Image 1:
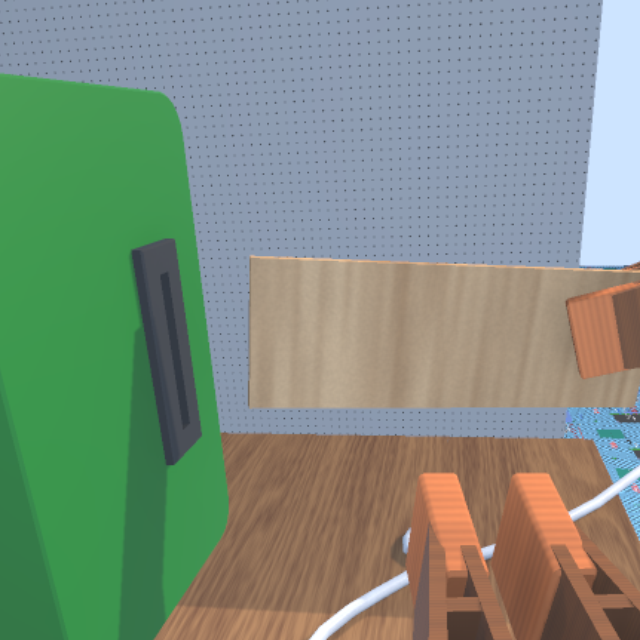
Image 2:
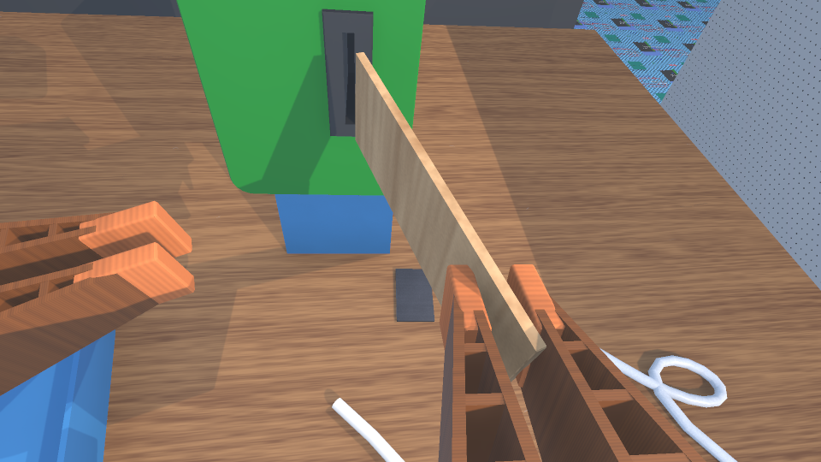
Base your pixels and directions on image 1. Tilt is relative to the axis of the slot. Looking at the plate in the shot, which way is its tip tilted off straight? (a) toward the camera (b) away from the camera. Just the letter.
a
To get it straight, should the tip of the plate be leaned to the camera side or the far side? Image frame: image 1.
Lean it 22° to the far side.
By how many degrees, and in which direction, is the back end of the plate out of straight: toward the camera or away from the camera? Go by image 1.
22°, away from the camera
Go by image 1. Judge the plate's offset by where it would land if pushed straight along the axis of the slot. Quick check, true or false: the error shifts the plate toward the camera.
False
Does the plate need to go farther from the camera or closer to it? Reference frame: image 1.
Closer to the camera, by 2.2 mm.
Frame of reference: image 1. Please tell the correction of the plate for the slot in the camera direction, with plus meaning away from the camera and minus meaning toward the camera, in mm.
-2.2 mm
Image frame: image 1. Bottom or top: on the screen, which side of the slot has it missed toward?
top
